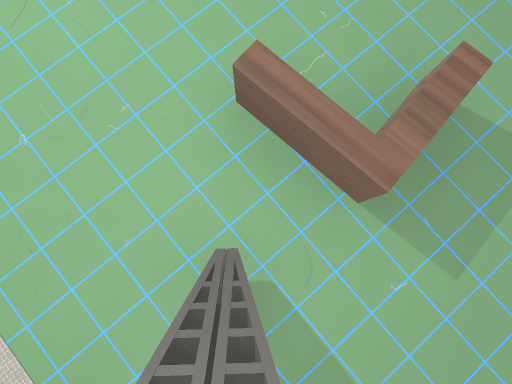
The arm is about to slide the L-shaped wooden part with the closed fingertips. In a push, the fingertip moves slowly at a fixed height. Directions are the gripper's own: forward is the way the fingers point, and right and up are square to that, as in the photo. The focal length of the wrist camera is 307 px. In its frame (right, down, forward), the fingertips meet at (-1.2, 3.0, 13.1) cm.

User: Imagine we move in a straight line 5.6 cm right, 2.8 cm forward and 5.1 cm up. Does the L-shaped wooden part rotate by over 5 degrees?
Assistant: No

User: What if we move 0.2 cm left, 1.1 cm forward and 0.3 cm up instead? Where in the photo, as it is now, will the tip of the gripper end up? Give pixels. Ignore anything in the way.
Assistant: (224, 243)

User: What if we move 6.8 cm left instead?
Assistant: (65, 264)

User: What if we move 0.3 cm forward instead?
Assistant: (227, 257)

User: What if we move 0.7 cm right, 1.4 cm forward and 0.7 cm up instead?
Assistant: (244, 230)

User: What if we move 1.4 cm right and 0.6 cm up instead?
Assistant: (261, 247)
